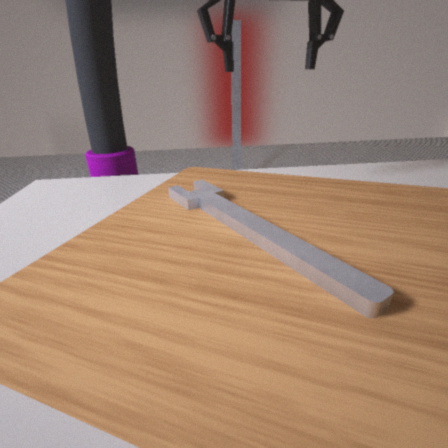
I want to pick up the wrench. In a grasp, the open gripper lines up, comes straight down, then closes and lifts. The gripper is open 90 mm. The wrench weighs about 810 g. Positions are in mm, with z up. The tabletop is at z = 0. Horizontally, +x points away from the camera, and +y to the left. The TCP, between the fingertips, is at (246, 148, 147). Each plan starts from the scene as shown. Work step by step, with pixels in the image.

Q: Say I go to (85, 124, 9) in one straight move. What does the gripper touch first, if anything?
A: Path of the gripper's tip: (270, 70) to (318, 249)
Height above the table: 147 mm to 9 mm
Nothing is in the way.
Answer: Nothing

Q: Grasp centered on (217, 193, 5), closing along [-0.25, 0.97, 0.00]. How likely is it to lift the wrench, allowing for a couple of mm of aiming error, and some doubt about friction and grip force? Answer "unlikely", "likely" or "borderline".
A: Open fingertips: (197, 202) and (266, 193)
Their height above the table: 5 mm
Way in: a finger hits the wrench at (197, 197).
Answer: unlikely

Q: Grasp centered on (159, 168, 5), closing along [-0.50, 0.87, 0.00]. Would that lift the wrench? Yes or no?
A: Open fingertips: (221, 228) and (289, 208)
Their height above the table: 5 mm
Way in: clear.
The fingers overlap it by 9 mm from their tips.
Width at the pads: 23 mm
Once gripped, the pads press on it head-on.
Weight: about 810 g
Center of mass: (243, 221), 3 mm horizontally from the middle of where it's gripped
The pads can hold that.
Answer: Yes
